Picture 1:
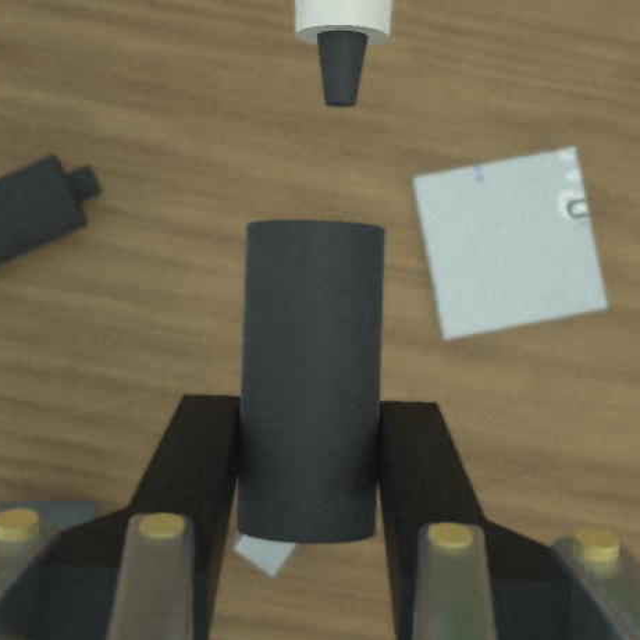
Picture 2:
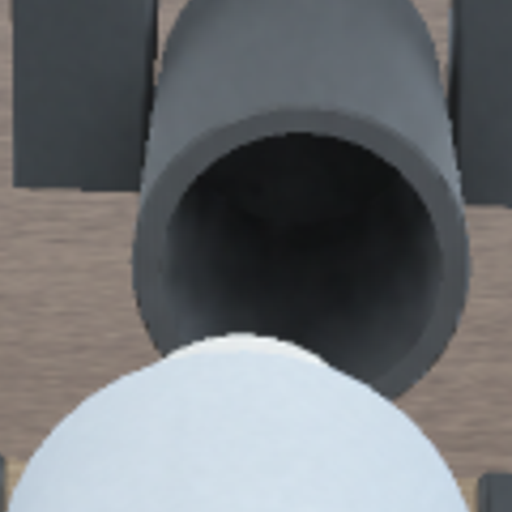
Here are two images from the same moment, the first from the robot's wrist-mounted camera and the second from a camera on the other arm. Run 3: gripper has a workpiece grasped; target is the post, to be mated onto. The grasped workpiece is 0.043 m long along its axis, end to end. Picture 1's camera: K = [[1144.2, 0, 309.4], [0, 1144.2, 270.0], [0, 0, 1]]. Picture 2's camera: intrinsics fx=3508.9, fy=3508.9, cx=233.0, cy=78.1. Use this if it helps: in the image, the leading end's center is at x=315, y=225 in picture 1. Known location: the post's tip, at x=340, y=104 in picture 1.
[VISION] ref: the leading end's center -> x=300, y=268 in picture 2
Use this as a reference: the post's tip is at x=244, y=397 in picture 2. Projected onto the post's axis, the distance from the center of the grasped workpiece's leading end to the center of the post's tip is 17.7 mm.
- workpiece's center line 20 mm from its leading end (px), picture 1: x=311, y=367
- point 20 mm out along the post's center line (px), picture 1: x=335, y=243
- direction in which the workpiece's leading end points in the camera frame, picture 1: [0.03, -1.00, 0.04]
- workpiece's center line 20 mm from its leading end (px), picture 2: x=300, y=174
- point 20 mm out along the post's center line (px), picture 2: x=249, y=283
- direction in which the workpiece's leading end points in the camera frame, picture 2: [-0.02, 0.24, -0.97]
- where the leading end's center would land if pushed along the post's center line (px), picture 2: x=301, y=367
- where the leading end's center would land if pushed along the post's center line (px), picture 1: x=319, y=101

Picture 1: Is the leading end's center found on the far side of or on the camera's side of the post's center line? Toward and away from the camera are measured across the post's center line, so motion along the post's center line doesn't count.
camera's side

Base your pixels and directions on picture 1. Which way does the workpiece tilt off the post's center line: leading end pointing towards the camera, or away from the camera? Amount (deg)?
0°

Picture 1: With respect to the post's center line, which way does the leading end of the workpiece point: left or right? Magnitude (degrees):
0°

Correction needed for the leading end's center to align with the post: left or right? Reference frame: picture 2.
left
